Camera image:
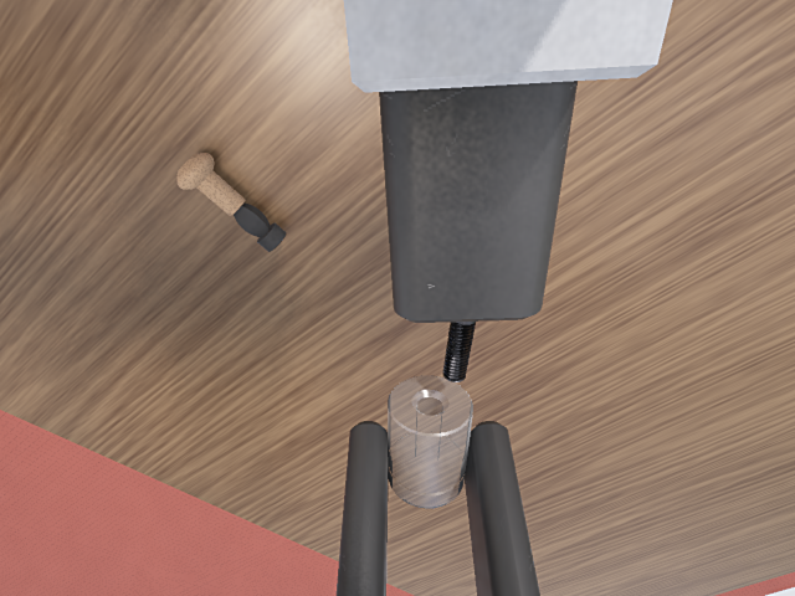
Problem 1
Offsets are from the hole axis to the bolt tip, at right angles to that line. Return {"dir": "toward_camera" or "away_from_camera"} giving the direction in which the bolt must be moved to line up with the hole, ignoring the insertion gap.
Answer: {"dir": "toward_camera"}

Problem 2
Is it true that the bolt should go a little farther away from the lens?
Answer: No

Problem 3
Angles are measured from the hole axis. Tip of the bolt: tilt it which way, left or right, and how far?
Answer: 3° to the right

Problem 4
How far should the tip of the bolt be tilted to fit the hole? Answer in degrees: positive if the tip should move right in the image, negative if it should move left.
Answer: +3°

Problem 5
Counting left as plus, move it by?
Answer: 4.6 mm
